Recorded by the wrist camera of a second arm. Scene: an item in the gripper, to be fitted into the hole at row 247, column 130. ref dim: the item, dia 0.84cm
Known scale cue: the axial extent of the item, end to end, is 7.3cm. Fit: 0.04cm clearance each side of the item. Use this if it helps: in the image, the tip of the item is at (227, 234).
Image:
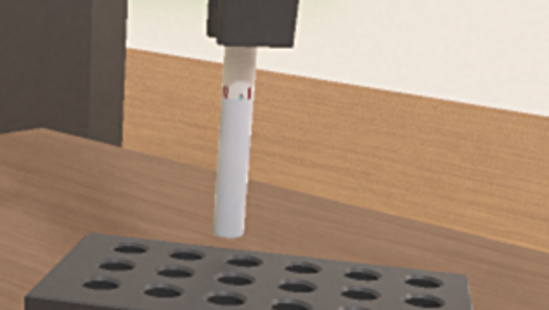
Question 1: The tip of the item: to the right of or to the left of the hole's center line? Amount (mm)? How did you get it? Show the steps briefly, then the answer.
Tip at (227, 234), hole at (130, 247)
Gap along the axis ≈ 4.9 mm
Pushed straight in, it lands at (226, 252)
Its miss has a component of 96.3 px to the right
Scale that way ≈ 3.64 px/mm
Offset = 96.3 / 3.64 = 26.5 mm
Final answer: Right, 26.5 mm
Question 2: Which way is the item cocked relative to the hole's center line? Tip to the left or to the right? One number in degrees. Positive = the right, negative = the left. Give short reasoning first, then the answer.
Tip at (227, 234)
30 mm back along its center line: (235, 122)
If it were straight, that would be at (237, 124)
The difference has a component of 1.4 px to the left
At about 3.82 px/mm, that's 1.4 / 3.82 = 0.4 mm
Its top leans asin(0.4 / 30) = 1° that way, so its tip points to the right
Final answer: +1
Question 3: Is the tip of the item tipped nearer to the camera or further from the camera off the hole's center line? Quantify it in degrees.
Nearer, 4 degrees
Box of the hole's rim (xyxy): [113, 243, 146, 252]
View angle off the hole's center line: 73 degrees
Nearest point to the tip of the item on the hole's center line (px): (131, 230)
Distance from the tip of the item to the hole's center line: 26.5 mm
